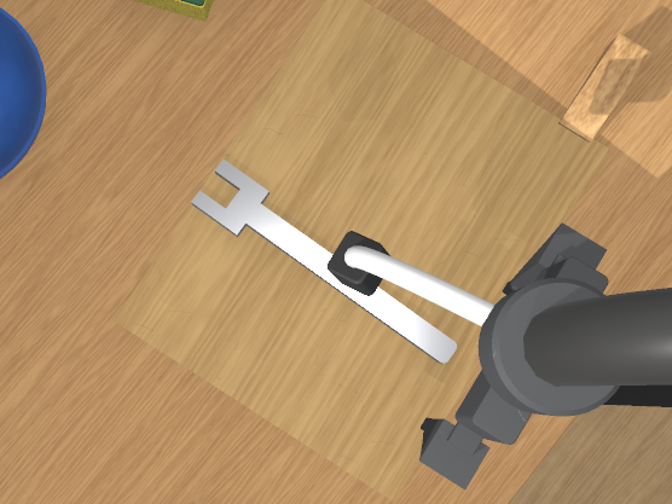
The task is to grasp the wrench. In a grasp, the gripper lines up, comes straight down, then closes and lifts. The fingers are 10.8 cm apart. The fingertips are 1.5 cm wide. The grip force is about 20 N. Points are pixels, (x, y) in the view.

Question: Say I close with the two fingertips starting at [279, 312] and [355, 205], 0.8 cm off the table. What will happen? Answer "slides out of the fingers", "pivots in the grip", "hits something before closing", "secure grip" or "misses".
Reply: secure grip
